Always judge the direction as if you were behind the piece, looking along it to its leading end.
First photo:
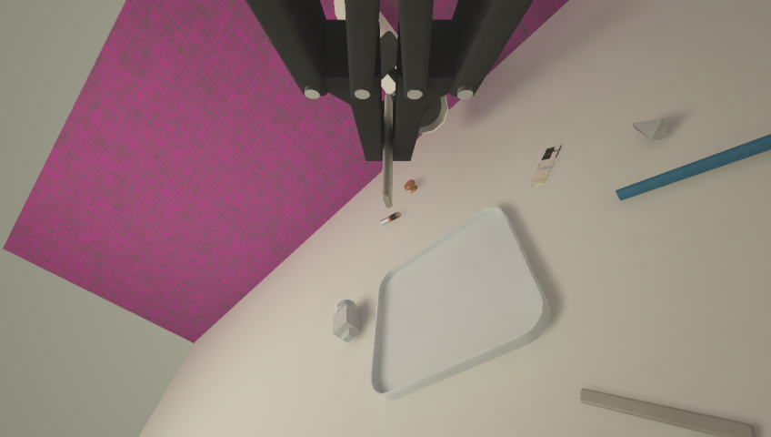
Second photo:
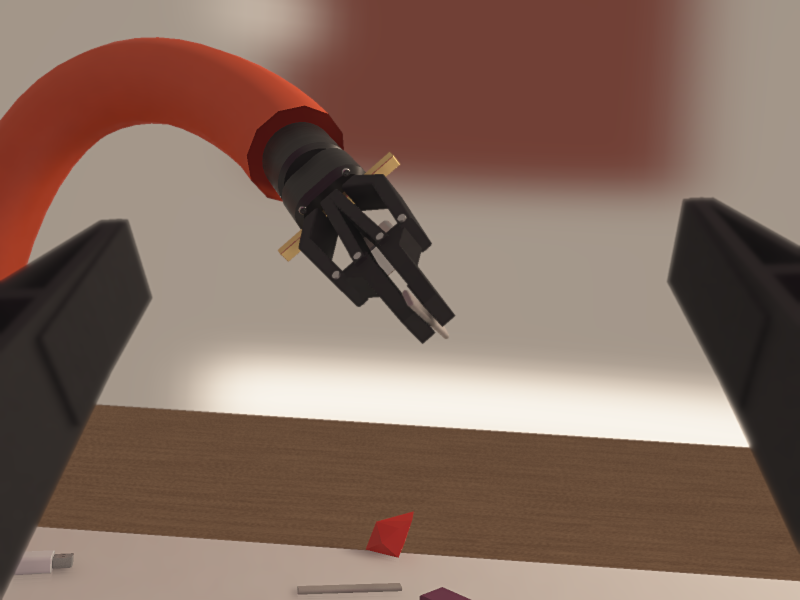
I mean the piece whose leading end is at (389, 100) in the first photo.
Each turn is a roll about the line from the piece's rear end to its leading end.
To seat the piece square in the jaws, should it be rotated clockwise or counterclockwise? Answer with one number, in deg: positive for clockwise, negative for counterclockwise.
12
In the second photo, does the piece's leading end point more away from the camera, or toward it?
toward
